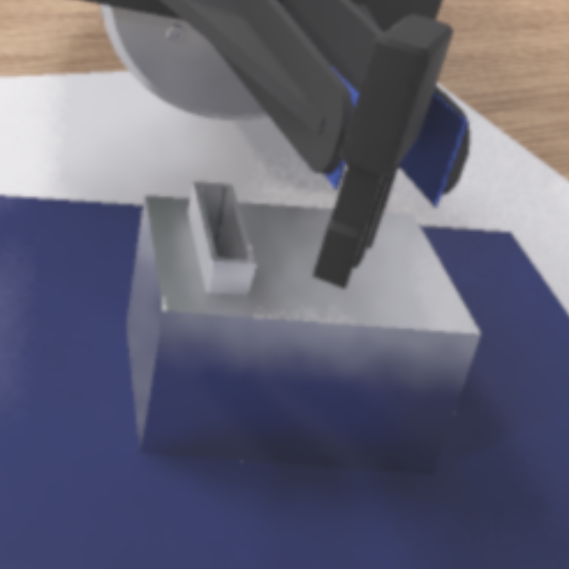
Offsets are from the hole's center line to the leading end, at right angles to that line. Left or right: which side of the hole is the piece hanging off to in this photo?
right
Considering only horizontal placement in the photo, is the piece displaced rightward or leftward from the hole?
It's displaced rightward.
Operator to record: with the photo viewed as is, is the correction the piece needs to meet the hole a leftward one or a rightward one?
Leftward
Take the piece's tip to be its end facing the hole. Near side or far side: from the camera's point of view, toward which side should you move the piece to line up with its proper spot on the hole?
Far side
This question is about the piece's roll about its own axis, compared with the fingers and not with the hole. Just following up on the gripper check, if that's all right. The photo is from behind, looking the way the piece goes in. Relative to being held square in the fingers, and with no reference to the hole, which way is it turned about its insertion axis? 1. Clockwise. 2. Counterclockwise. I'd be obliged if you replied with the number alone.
1
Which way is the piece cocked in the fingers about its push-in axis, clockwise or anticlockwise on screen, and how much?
clockwise, 29°
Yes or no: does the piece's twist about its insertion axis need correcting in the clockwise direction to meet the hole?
No
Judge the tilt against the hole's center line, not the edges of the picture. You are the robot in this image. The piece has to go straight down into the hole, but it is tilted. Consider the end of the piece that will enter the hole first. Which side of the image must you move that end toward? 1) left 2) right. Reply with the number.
2
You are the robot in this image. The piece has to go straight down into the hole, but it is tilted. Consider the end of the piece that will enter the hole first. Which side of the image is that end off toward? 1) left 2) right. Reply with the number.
1
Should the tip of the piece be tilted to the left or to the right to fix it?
The tip should be tilted to the right.
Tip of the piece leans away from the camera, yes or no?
No
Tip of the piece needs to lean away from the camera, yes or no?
Yes
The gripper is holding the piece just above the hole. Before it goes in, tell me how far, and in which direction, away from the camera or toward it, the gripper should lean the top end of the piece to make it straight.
10 degrees, toward the camera
